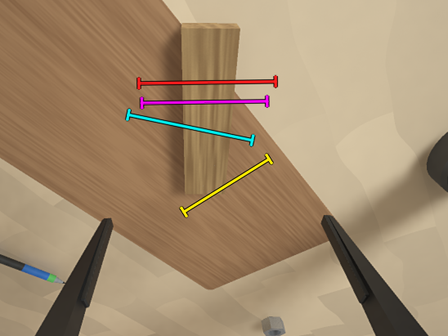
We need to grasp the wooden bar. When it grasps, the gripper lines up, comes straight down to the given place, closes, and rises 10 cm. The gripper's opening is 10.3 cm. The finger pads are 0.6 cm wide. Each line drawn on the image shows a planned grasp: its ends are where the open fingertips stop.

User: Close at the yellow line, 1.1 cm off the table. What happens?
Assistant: It slips out as the fingers close.
